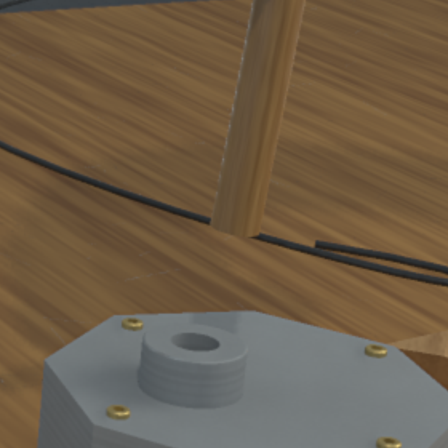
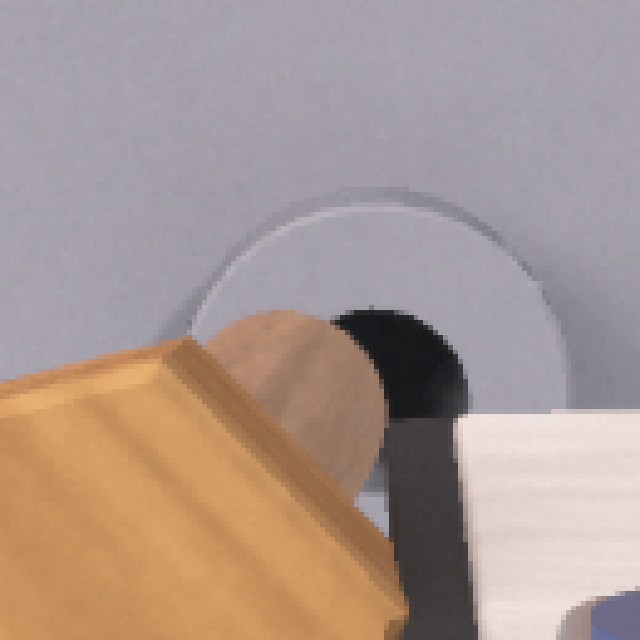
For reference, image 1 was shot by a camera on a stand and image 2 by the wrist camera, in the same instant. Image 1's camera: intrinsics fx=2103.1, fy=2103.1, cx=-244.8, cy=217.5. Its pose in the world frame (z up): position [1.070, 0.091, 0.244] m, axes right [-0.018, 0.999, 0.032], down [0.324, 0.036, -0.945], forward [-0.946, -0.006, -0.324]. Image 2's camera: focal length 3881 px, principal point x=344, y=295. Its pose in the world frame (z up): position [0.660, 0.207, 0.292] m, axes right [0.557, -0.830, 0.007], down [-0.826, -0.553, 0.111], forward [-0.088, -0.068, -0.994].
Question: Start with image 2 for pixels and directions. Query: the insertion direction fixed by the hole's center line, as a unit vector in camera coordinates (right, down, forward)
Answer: [-0.01, -0.11, 0.99]

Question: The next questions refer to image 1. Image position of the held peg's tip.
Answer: x=234, y=228

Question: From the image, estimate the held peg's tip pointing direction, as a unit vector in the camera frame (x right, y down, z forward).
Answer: [-0.11, 0.94, 0.31]

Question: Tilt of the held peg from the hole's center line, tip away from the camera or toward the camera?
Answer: Toward

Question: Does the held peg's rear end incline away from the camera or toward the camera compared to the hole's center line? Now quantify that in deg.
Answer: Away, 2 degrees

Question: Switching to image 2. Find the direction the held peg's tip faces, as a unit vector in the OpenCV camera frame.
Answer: [0.07, -0.08, 0.99]

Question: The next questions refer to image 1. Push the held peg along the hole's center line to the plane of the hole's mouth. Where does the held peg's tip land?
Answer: x=221, y=342

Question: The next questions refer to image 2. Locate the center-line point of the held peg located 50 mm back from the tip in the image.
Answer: x=174, y=554

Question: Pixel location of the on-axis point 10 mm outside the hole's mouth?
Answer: x=378, y=427

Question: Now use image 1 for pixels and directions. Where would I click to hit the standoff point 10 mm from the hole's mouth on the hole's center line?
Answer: x=199, y=299

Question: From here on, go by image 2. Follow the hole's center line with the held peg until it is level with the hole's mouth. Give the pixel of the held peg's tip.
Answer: x=286, y=348

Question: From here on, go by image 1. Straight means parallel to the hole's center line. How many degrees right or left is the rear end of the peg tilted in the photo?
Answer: 4° right.

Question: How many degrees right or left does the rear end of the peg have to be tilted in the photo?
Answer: 4° left.

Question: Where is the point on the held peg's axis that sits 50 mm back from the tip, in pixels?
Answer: x=278, y=4

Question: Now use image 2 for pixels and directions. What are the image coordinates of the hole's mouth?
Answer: x=375, y=402

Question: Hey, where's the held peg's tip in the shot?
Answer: x=282, y=414

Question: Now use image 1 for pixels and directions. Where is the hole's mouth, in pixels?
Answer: x=195, y=341

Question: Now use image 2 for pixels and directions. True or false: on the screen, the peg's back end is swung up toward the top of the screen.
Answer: True

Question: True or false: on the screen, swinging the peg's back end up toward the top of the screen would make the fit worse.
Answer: True
